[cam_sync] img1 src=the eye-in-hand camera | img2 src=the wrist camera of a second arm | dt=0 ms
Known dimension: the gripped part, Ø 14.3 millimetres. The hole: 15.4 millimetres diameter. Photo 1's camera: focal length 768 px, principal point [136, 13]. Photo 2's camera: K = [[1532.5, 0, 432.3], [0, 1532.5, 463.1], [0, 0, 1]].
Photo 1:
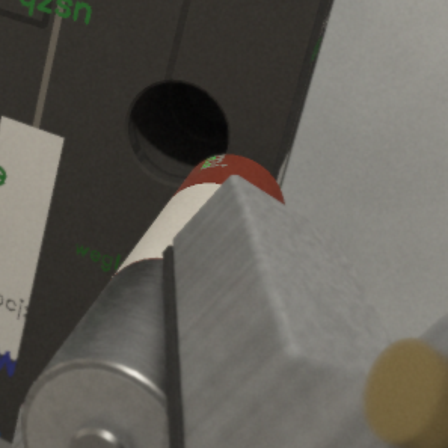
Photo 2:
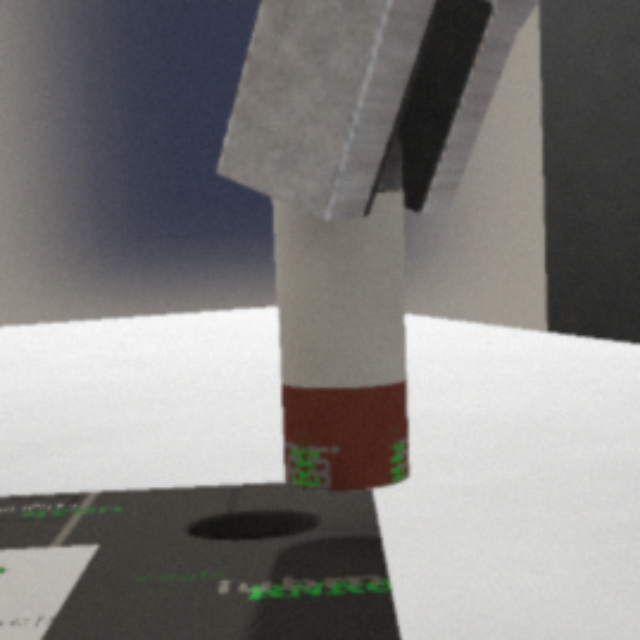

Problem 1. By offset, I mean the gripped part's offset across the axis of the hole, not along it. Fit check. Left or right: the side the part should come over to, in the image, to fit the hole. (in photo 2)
Left
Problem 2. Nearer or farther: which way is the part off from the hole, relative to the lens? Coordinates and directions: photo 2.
Nearer
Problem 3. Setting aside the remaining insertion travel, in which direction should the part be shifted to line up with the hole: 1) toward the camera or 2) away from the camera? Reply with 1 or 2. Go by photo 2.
2
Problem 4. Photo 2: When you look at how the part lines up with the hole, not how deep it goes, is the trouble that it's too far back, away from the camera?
No
